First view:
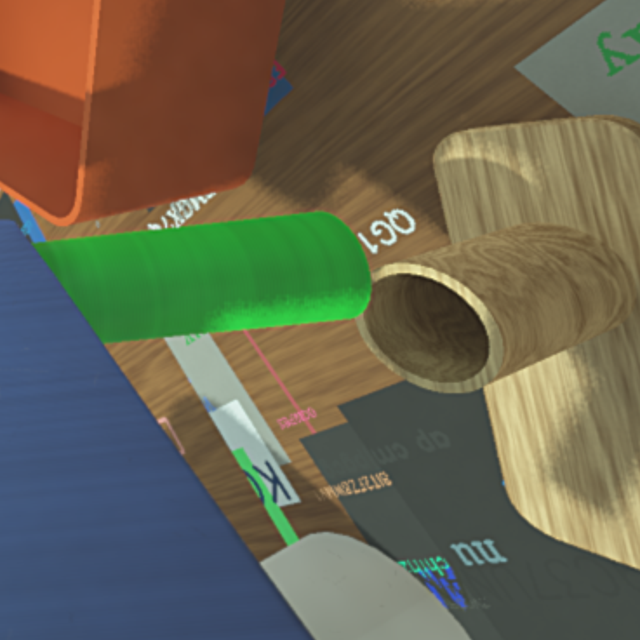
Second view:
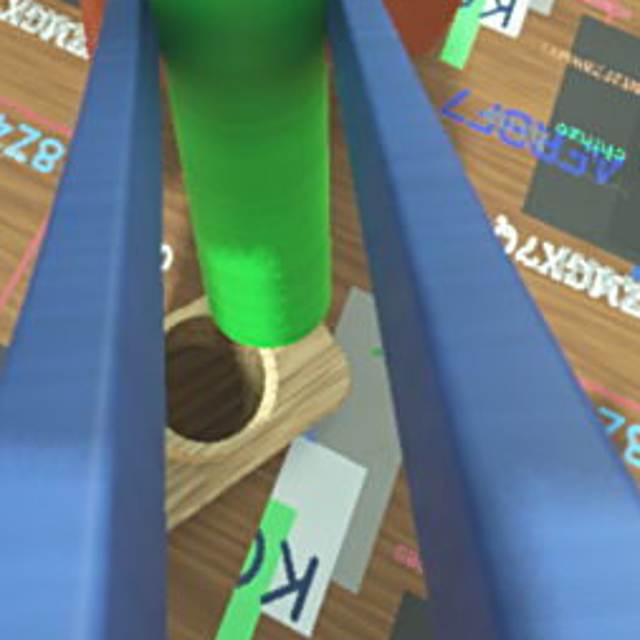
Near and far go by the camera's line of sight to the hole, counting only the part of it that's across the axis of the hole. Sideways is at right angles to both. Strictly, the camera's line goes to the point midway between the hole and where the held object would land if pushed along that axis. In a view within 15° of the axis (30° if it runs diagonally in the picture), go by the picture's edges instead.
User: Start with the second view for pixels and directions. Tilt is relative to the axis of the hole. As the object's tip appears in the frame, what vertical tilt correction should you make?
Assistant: Tip tilted up
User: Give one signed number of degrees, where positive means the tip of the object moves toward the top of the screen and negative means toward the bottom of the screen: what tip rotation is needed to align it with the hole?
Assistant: 20
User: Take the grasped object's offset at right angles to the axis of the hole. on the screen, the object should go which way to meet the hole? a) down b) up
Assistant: a
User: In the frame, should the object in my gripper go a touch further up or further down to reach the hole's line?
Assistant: down
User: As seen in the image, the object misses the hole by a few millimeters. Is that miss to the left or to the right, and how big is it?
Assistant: To the right, 9.4 mm
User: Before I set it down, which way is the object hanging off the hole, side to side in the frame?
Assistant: Right
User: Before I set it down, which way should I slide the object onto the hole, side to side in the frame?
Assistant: Left
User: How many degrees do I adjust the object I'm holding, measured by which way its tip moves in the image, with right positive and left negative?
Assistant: -9°
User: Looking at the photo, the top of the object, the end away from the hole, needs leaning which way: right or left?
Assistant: right
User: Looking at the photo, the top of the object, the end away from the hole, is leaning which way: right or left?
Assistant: left
